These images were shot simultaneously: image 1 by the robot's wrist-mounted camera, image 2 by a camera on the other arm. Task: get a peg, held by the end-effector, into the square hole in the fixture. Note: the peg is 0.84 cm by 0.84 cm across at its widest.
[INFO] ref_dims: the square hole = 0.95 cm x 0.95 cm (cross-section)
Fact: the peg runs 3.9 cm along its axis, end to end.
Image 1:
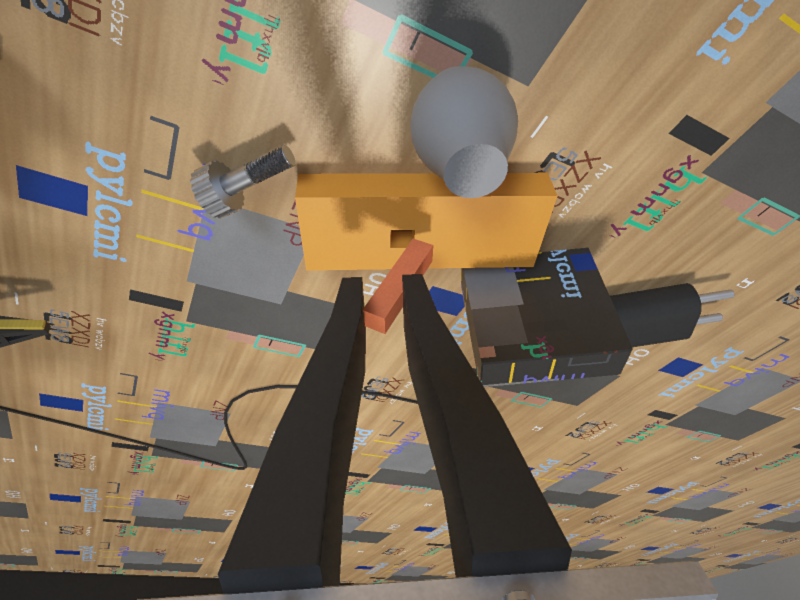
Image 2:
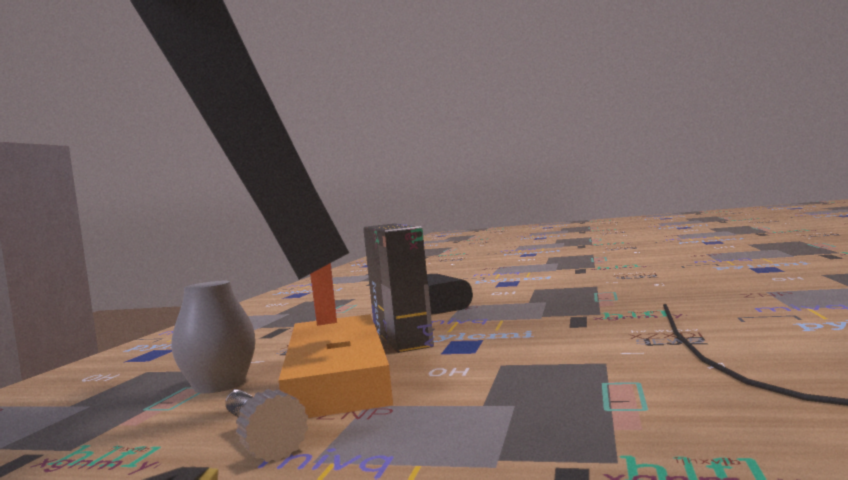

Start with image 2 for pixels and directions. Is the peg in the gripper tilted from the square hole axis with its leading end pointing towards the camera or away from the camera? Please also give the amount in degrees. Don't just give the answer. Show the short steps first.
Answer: If it were straight, the peg would be seen about 79° from end-on
It's seen about 50° from end-on
Its back end leans 79 - 50 = 29° towards the camera, so its leading end points away from the camera
Final answer: 29 degrees away
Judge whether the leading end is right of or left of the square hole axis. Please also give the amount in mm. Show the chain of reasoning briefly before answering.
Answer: Leading end at [326, 317], square hole at [338, 344]
Gap along the axis ≈ 10.4 mm
Pushed straight in, it lands at [328, 342]
Its miss has a component of 9.5 px left
Scale that way ≈ 2.45 px/mm
Offset = 9.5 / 2.45 = 3.9 mm
Final answer: 3.9 mm left
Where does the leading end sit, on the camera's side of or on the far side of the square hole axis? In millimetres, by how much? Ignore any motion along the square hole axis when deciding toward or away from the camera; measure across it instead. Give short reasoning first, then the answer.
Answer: Image 2: leading end at [326, 317], square hole at [338, 344]
Image 1: leading end at [422, 249], square hole at [402, 239]
Let g be the gap along the axis, d the offset away from image 2's camera, and s the offset to the right in image 2
s ≈ -3.9 mm
In image 2 it looks 11.7 mm out along the axis: 0.97 g + 0.23 d = 11.7
In image 1 it looks 7.3 mm across the axis (right is positive): 1.0 d - 0.09 s = 7.3
Solving: g = 10.4 mm, d = 6.9 mm
Final answer: 6.9 mm to the far side
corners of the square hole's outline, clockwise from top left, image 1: [390, 230], [415, 230], [413, 247], [390, 248]
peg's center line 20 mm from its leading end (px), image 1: [399, 284]
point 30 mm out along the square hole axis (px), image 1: [407, 296]
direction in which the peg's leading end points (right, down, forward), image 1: [0.44, -0.67, 0.59]
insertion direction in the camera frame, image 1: [-0.06, -0.76, 0.65]
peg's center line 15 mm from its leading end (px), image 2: [322, 289]
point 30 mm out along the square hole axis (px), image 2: [330, 272]
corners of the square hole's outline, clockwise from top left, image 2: [327, 343], [350, 340], [350, 346], [326, 349]
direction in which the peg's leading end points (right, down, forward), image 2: [0.00, 0.83, 0.55]
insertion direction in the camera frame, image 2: [0.10, 0.99, 0.08]
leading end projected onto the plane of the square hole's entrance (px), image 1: [420, 231]
